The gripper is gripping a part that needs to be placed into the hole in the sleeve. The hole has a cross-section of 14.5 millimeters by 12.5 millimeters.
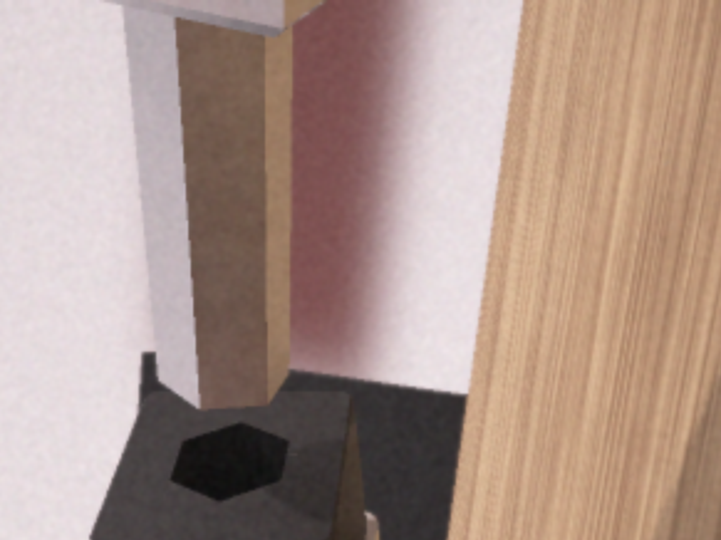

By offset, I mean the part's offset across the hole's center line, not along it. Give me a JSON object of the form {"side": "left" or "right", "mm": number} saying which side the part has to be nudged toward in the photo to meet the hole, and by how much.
{"side": "left", "mm": 1.4}
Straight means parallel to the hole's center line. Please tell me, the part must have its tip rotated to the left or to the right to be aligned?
To the right.
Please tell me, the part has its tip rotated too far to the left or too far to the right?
Too far to the left.
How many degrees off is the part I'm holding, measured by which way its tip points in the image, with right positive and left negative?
-9°
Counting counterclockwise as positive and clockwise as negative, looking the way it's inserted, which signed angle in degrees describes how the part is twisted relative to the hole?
-11°
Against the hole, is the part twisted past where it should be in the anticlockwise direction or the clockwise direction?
clockwise
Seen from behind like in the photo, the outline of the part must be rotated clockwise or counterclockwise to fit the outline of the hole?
counterclockwise
